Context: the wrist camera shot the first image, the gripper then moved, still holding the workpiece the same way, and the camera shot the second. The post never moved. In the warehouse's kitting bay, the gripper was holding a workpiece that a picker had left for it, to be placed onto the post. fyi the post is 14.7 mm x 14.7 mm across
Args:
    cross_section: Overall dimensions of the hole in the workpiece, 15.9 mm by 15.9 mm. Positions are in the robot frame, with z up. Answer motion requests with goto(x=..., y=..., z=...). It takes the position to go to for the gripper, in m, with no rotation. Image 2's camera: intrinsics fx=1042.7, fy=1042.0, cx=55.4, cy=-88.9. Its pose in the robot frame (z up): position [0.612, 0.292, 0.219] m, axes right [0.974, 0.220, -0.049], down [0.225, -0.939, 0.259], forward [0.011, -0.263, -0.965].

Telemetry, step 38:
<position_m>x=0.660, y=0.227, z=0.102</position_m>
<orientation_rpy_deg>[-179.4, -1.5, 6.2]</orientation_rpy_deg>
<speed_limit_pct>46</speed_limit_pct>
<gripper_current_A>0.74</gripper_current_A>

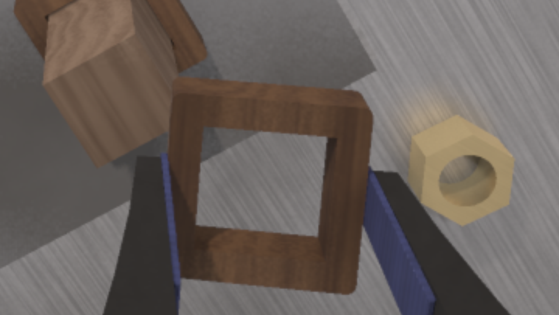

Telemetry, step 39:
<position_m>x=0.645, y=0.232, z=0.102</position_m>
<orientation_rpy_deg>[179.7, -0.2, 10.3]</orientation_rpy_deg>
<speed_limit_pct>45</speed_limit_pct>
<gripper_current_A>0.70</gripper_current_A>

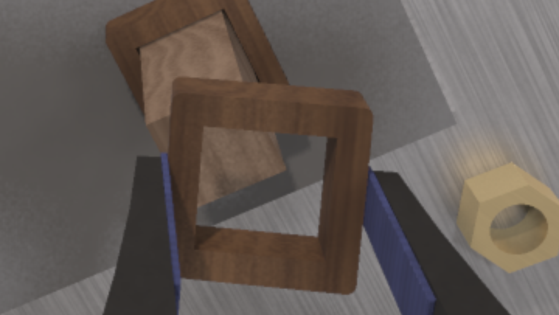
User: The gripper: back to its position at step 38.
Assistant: goto(x=0.660, y=0.227, z=0.102)
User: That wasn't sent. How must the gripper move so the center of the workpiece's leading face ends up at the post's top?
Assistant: goto(x=0.642, y=0.228, z=0.090)
